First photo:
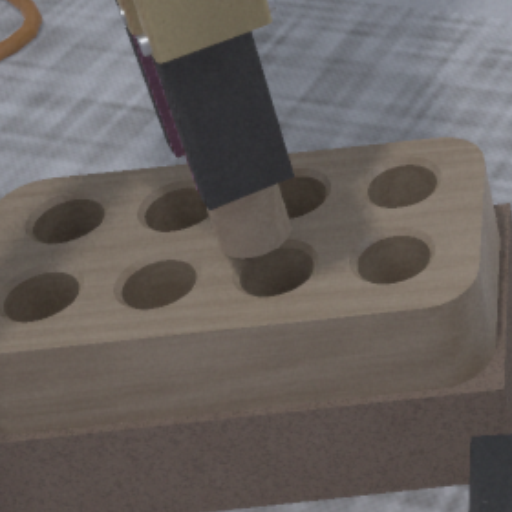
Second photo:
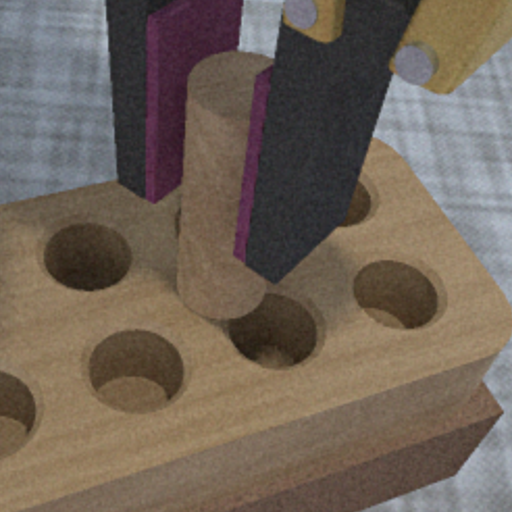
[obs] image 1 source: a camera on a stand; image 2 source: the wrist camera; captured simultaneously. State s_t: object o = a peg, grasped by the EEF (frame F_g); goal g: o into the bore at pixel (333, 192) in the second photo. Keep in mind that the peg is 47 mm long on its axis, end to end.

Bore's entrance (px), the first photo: (401, 182)
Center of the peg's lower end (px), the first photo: (255, 235)
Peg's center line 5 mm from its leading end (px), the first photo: (250, 219)
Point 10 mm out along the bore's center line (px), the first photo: (393, 150)
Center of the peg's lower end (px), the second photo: (221, 284)
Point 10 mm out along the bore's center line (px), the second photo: (344, 158)
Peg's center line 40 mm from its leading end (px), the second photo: (239, 120)
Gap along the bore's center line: 1 mm
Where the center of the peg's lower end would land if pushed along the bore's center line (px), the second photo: (220, 286)
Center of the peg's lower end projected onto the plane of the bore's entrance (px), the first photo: (256, 238)
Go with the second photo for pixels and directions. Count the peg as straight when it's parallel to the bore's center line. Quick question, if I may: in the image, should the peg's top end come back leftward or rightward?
It should come back 3.6° rightward.
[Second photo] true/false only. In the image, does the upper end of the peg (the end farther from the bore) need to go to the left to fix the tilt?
false
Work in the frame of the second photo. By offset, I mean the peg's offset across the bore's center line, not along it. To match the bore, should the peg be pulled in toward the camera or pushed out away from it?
Pushed out
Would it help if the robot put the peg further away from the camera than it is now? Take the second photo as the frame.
Yes
